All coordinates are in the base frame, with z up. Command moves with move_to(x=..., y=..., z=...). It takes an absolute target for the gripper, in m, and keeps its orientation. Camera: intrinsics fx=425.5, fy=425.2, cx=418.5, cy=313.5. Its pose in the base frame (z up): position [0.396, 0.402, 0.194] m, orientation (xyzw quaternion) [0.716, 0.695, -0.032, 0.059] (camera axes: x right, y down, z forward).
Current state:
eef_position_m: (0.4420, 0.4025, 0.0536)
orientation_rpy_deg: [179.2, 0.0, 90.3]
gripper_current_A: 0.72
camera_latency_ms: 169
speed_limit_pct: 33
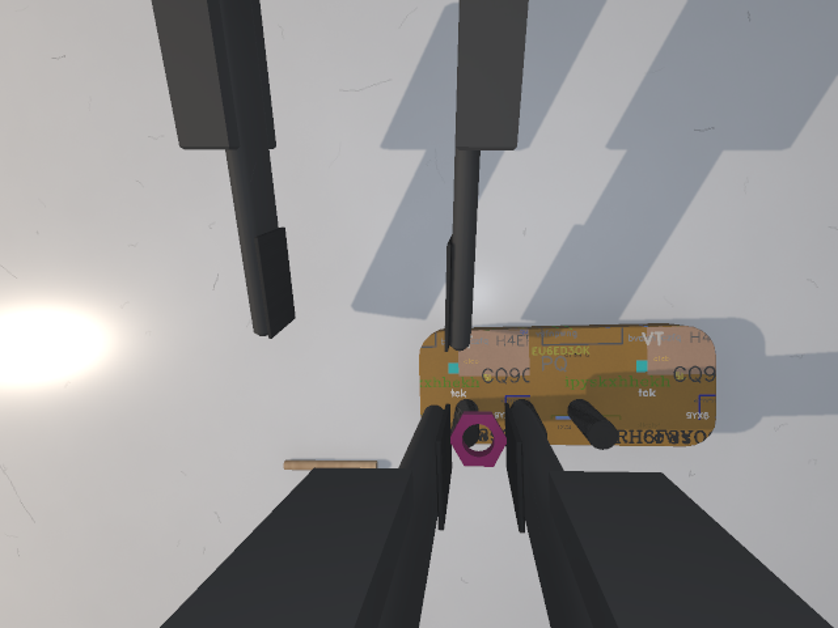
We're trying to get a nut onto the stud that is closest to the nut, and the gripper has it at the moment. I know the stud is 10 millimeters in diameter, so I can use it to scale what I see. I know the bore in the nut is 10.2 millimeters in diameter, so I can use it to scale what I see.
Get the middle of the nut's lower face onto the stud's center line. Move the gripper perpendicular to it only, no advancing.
move_to(x=0.4427, y=0.3981, z=0.0536)
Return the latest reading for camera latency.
169 ms
